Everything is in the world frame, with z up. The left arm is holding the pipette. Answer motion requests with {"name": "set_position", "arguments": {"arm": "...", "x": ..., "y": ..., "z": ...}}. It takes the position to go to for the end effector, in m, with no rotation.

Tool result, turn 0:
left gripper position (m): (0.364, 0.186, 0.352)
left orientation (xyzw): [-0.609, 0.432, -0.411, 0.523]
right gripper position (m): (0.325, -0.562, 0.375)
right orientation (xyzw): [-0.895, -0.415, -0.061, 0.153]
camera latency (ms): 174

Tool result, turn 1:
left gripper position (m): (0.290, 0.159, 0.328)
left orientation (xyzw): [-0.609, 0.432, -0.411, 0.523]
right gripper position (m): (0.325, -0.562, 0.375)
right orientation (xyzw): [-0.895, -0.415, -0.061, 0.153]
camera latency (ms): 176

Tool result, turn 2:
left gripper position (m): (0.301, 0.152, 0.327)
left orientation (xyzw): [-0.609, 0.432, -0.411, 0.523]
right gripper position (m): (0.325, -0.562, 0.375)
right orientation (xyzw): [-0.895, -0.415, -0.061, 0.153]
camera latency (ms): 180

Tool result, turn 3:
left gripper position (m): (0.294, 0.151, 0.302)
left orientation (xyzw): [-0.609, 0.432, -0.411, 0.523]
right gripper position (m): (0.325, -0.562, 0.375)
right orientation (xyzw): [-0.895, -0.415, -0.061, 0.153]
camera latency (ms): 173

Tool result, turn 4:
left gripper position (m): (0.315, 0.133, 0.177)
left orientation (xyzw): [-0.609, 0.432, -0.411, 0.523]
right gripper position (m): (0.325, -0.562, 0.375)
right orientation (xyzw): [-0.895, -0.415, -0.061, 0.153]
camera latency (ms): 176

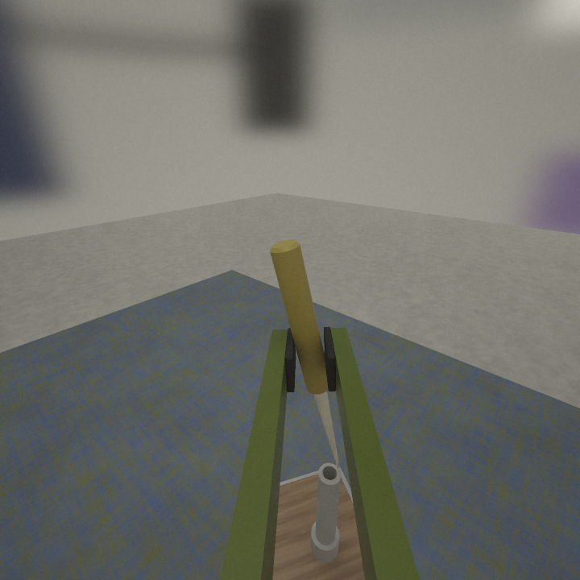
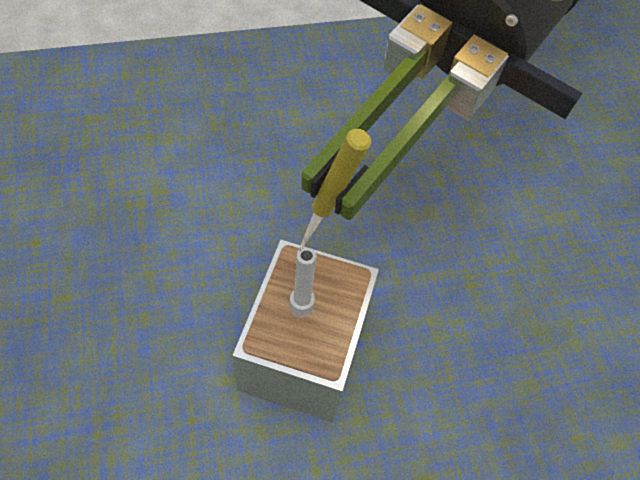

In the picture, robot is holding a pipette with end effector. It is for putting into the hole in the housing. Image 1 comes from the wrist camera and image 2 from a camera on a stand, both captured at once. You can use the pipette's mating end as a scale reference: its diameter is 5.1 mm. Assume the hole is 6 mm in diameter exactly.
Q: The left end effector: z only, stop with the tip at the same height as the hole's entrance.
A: {"name": "set_position", "arguments": {"arm": "left", "x": 0.315, "y": 0.133, "z": 0.175}}
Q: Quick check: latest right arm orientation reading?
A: [-0.895, -0.415, -0.061, 0.153]
